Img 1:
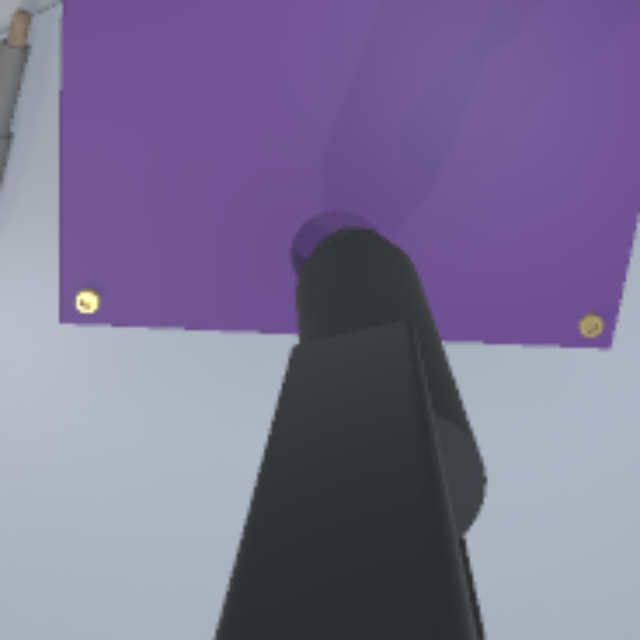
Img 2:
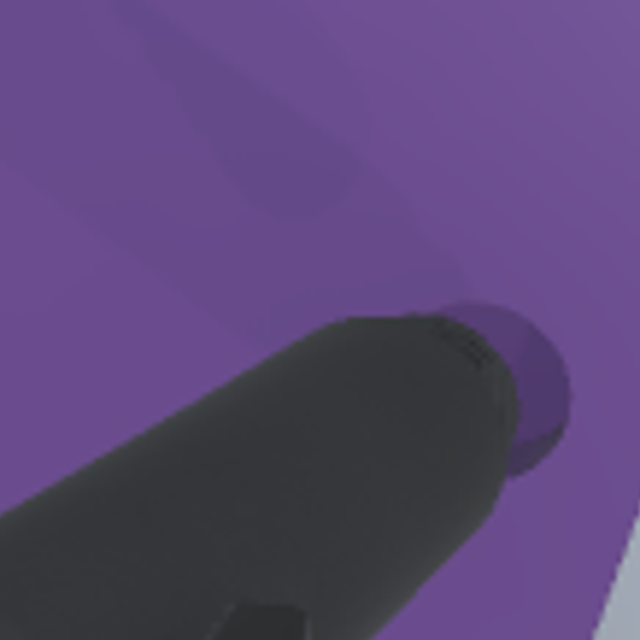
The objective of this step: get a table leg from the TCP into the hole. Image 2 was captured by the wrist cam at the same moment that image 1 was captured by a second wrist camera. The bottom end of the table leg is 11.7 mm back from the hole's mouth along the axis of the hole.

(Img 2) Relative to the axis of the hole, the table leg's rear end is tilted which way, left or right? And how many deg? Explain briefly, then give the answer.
Tip at (433, 401)
50 mm back along its center line: (190, 590)
If it were straight, that would be at (280, 601)
The difference has a component of 91.7 px left
At about 15.34 px/mm, that's 91.7 / 15.34 = 6.0 mm
Its rear end leans asin(6.0 / 50) = 7° that way, so its tip points right
Answer: 7° left

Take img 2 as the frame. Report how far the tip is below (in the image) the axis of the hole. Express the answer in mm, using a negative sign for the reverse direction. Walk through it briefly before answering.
Tip at (433, 401), hole at (477, 393)
Gap along the axis ≈ 11.7 mm
Pushed straight in, it lands at (458, 368)
Its miss has a component of 24.4 px toward the top of the picture
Scale that way ≈ 10.62 px/mm
Offset = 24.4 / 10.62 = 2.3 mm
Answer: -2.3

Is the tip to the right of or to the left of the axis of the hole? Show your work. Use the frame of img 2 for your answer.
Tip at (433, 401), hole at (477, 393)
Gap along the axis ≈ 11.7 mm
Pushed straight in, it lands at (458, 368)
Its miss has a component of 19.1 px left
Scale that way ≈ 10.93 px/mm
Offset = 19.1 / 10.93 = 1.7 mm
Answer: Left
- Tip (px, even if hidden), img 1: (352, 268)
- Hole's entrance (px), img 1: (336, 253)
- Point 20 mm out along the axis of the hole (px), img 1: (346, 302)
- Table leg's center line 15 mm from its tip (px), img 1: (359, 297)
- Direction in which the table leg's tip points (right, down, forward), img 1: [-0.04, -0.35, 0.93]
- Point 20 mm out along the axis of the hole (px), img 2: (435, 454)
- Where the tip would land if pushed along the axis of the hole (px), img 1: (346, 242)

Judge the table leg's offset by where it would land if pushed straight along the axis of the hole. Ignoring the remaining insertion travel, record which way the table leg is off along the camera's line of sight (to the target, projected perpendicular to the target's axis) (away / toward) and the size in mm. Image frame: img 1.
Toward, 1.9 mm

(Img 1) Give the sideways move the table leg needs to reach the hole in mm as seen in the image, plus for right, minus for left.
-2.2 mm
